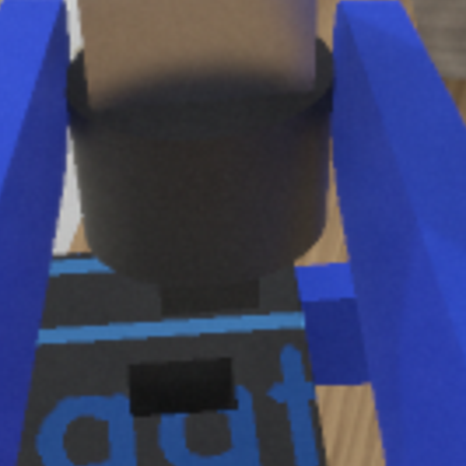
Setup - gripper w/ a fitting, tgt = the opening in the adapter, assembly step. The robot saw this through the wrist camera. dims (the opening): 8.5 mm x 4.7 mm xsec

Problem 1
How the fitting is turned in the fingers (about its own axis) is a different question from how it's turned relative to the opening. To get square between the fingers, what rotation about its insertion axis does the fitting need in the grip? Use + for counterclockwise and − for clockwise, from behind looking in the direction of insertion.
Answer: -5°
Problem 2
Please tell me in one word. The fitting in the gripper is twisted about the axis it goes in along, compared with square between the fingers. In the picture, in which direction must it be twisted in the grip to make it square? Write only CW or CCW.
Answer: CW
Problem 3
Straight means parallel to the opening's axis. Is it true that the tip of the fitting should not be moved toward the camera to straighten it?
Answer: No
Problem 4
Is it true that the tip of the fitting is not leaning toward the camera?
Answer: Yes
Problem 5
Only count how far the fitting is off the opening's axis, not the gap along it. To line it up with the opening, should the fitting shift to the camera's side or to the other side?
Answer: the camera's side
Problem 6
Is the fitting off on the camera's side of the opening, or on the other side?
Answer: the other side
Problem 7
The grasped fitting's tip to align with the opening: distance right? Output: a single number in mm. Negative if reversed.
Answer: -2
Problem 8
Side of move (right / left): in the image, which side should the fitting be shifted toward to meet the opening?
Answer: Left
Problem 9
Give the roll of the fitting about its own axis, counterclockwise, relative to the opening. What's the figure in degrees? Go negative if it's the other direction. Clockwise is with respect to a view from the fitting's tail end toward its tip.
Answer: 0
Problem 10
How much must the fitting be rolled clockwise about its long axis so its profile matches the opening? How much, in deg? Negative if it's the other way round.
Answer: 0
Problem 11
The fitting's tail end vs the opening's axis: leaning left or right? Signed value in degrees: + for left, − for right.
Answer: 2
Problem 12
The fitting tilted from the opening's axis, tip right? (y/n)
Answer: Yes
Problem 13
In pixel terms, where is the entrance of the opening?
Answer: (182, 386)
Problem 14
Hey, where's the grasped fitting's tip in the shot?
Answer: (208, 291)
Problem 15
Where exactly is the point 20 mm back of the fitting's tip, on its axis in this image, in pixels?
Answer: (202, 140)
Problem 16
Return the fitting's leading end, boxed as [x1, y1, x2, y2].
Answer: [158, 265, 259, 317]
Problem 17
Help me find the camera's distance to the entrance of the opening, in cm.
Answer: 13.5 cm
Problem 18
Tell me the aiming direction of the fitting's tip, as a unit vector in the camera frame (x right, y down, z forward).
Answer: [0.04, 0.71, 0.71]
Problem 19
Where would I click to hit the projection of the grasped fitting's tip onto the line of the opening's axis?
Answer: (183, 312)
